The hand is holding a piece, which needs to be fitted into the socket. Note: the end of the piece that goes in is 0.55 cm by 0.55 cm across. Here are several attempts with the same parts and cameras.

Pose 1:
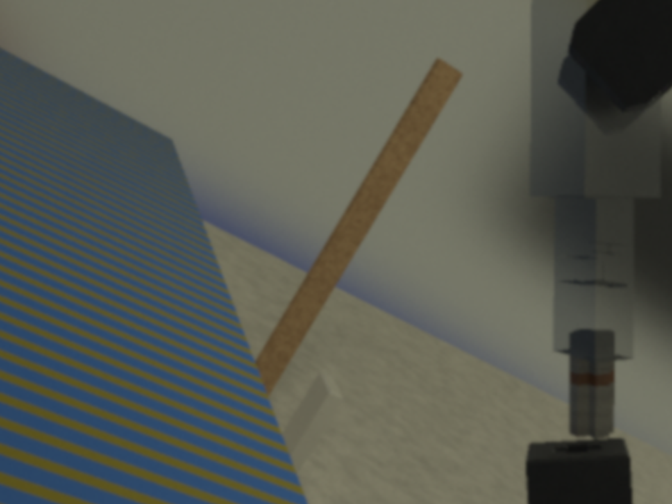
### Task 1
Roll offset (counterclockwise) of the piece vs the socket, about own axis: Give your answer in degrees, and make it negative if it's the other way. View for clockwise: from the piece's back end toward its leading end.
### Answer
+29
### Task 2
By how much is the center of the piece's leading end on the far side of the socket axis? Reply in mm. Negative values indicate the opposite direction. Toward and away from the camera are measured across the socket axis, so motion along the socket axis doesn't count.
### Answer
+2
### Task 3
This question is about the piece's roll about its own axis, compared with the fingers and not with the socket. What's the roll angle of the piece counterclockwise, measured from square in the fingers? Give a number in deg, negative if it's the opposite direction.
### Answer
+26
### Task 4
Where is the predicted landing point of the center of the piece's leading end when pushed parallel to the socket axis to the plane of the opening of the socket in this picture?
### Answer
(592, 444)
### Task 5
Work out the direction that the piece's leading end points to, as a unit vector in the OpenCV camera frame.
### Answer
[0.00, 0.99, 0.16]
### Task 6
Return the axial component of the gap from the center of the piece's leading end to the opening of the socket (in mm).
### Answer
1

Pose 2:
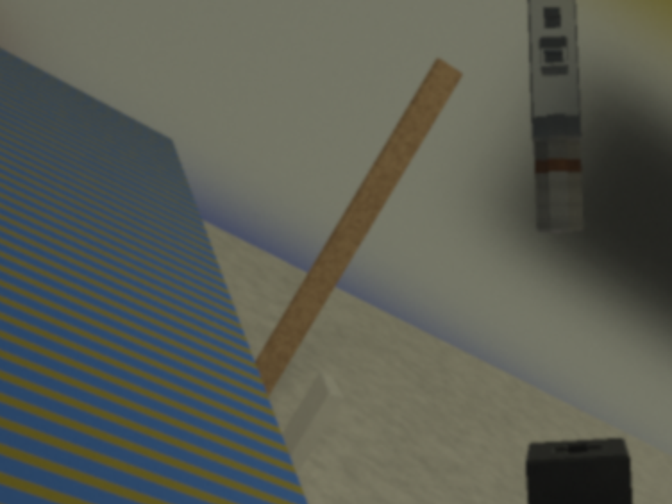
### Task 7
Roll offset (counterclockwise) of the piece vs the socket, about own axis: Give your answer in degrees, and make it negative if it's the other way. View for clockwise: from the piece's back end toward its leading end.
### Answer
0
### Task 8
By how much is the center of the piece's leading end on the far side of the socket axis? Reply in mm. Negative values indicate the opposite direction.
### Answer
-8
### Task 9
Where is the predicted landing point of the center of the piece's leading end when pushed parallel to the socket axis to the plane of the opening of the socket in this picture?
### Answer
(573, 460)
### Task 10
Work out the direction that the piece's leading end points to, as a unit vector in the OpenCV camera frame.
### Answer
[0.04, 1.00, 0.08]
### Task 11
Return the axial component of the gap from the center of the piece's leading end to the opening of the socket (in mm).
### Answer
28

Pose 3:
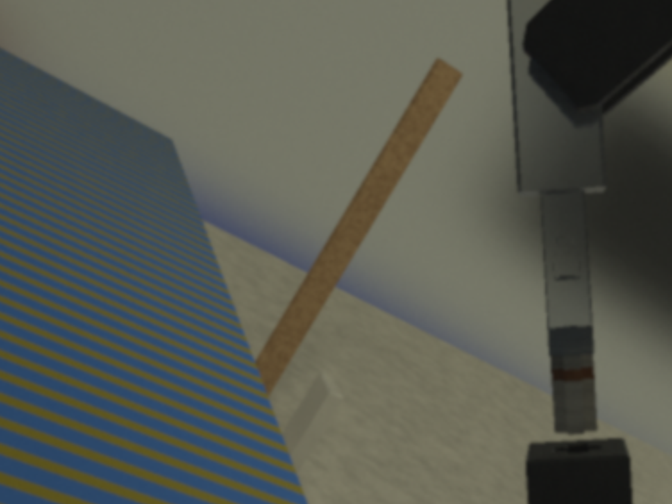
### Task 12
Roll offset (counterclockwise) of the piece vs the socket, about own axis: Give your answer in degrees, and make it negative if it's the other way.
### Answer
0
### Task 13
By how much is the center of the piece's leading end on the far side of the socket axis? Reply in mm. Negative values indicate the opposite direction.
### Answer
0
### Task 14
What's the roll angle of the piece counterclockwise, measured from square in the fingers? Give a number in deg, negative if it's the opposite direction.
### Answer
0
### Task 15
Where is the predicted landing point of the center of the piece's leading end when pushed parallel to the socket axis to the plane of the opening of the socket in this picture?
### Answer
(577, 448)
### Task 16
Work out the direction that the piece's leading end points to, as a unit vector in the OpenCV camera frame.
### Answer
[0.06, 0.99, 0.10]
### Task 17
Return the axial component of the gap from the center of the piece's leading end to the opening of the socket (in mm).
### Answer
2

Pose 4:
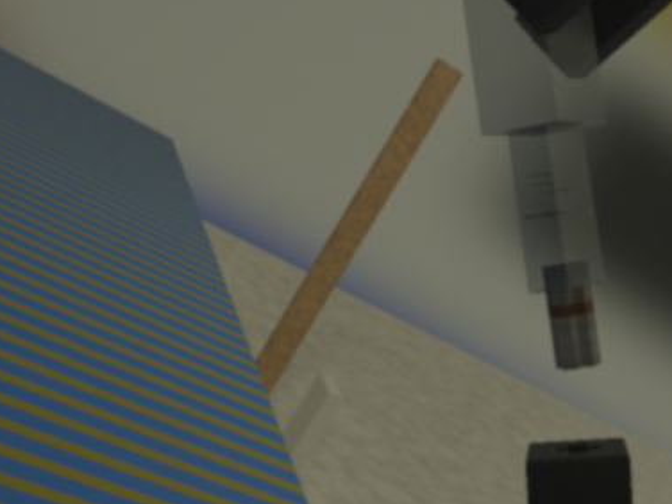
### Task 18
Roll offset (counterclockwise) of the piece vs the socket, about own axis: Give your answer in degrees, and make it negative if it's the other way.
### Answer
-27
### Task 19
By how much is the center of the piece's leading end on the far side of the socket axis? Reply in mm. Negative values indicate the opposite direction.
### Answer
+2
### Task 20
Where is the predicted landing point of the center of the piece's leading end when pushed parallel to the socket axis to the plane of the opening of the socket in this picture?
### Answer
(583, 445)
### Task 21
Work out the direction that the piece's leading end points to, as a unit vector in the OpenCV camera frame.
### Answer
[0.14, 0.98, 0.11]
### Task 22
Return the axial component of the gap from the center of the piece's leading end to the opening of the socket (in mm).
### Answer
10

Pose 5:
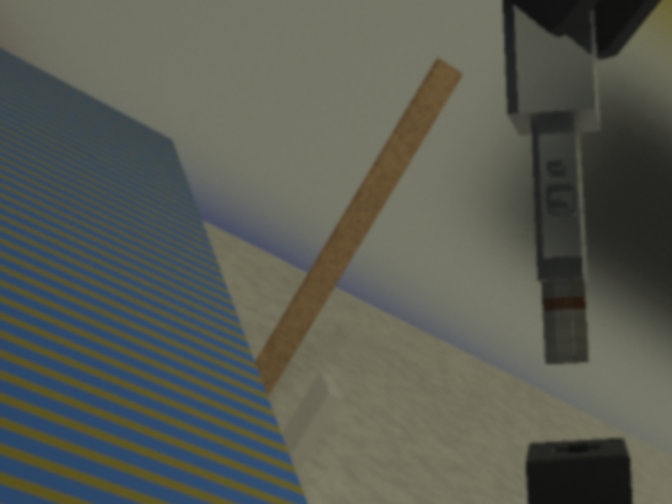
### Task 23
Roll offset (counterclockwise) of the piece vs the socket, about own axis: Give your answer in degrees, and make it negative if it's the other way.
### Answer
-4
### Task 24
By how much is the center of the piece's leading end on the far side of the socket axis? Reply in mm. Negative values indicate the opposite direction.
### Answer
-1
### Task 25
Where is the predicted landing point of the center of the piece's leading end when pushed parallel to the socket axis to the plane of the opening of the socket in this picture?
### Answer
(572, 450)
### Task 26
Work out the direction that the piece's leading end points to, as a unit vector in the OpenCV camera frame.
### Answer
[0.05, 1.00, 0.01]
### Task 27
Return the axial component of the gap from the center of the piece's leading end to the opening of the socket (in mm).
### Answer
11

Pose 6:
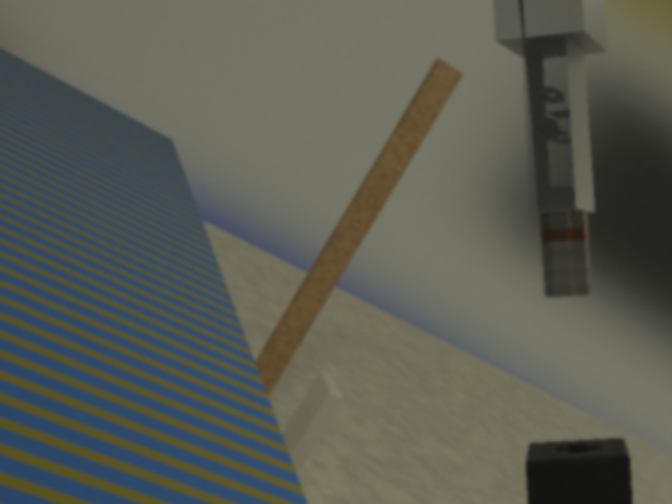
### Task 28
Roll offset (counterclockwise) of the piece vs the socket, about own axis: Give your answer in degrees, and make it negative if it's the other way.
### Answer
-13
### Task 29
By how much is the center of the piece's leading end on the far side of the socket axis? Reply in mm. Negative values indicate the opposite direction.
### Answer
-3
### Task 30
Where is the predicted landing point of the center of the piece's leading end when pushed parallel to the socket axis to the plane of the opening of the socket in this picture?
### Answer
(577, 452)
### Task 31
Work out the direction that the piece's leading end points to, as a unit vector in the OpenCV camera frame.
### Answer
[0.06, 1.00, 0.07]
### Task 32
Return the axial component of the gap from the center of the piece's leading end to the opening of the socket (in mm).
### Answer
20

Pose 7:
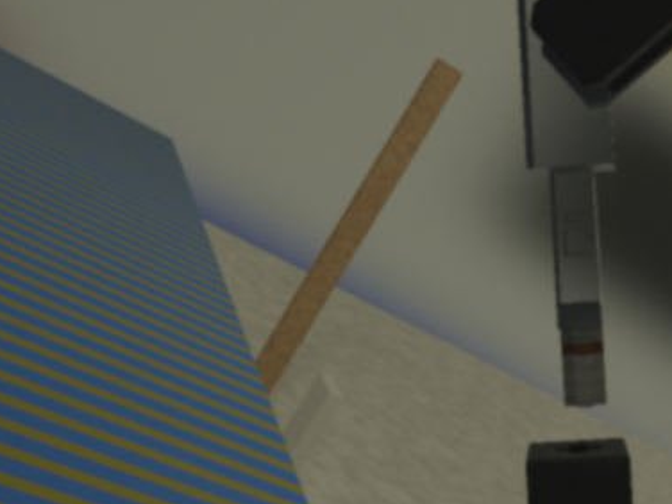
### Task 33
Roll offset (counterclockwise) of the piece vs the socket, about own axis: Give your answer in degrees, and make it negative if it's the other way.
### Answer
-3
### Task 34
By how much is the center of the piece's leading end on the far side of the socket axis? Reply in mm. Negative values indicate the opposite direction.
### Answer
+3
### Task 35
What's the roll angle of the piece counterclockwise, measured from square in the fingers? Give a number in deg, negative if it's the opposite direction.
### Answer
0
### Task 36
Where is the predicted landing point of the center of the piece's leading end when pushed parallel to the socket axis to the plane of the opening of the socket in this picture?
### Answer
(588, 443)
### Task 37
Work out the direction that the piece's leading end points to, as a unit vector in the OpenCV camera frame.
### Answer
[0.06, 0.99, 0.10]
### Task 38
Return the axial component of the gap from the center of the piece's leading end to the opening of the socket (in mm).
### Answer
5

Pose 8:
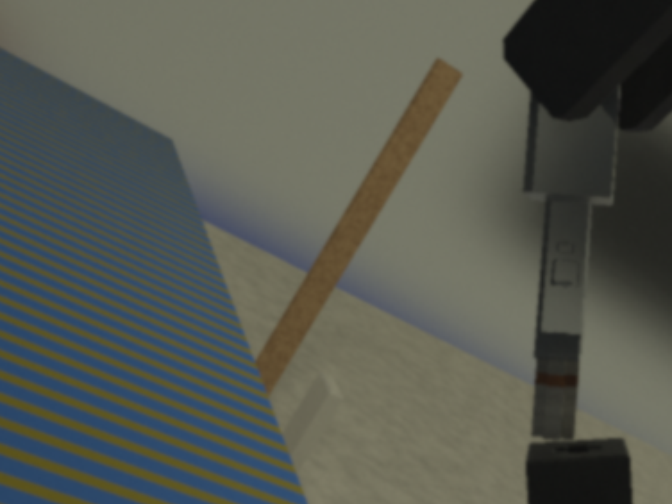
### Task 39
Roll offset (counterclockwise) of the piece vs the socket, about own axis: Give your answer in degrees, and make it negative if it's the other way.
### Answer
-3
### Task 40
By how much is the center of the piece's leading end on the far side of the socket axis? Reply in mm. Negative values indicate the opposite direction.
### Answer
0
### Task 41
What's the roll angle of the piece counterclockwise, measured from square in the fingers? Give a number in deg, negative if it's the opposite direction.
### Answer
+22
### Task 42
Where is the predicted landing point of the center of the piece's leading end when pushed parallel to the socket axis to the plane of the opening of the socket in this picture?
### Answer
(553, 449)
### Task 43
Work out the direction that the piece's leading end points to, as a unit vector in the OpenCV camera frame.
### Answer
[-0.07, 1.00, 0.07]
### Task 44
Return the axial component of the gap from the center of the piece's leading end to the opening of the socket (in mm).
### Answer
2
